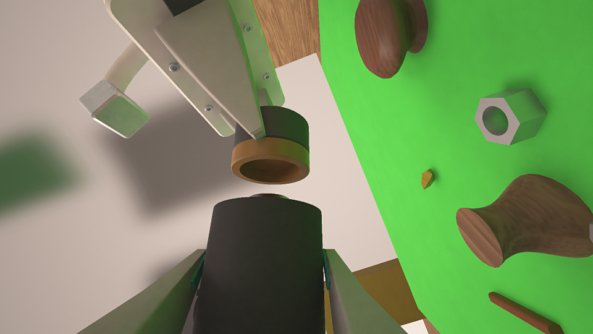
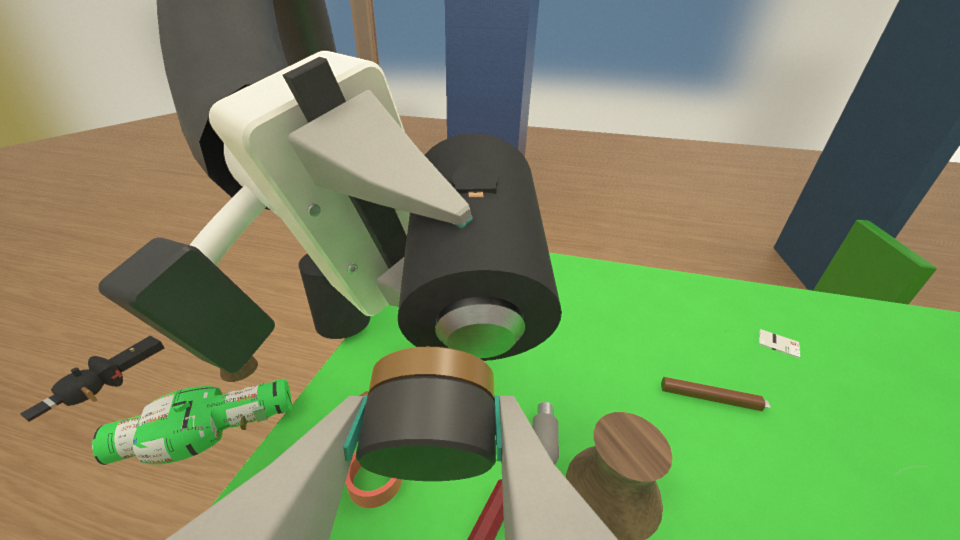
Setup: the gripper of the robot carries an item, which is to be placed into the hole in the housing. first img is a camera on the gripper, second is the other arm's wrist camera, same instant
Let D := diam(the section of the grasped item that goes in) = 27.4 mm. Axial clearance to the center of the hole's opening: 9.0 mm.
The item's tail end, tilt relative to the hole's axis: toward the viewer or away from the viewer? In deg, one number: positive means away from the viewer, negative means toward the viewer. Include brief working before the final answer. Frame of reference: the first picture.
If it were straight, the item would be seen about 75° from end-on
It's seen about 72° from end-on
Its tail end leans 75 - 72 = 3° toward the viewer, so its tip points away from the viewer
So: -3

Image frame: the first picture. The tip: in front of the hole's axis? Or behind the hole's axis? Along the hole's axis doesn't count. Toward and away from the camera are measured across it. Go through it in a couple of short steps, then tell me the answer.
The first picture: tip at (269,200), hole at (270,172)
The second picture: tip at (481,341), hole at (434,376)
Let g be the gap along the axis, d the offset away from the first picture's camera, and s the offset to the right in the first picture
s ≈ 0.0 mm
In the first picture it looks 13.7 mm out along the axis: 0.93 g + 0.37 d = 13.7
In the second picture it looks 13.1 mm across the axis (right is positive): 0.91 d + 0.41 s = 13.1
Solving: g = 9.0 mm, d = 14.4 mm
So: Behind

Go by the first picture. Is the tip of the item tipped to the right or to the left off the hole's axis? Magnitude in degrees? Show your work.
Tip at (269,200)
50 mm back along its center line: (261,320)
If it were straight, that would be at (263,320)
The difference has a component of 2.1 px to the left
At about 2.51 px/mm, that's 2.1 / 2.51 = 0.8 mm
Its tail end leans asin(0.8 / 50) = 1° that way, so its tip points to the right
So: 1 degree right

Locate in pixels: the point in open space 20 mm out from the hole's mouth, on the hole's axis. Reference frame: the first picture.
(268,216)

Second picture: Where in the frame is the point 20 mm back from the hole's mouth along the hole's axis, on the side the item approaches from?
(438,318)

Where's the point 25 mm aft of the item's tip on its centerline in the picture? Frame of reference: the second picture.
(477,277)

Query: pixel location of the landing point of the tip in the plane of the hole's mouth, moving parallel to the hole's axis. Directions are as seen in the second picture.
(481,369)

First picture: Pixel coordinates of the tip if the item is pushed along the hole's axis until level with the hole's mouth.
(270,182)

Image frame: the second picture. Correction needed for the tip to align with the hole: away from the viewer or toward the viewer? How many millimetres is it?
5.0 mm away

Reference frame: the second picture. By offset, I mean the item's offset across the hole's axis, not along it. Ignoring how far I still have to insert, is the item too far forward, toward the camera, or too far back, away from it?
It's too far forward.
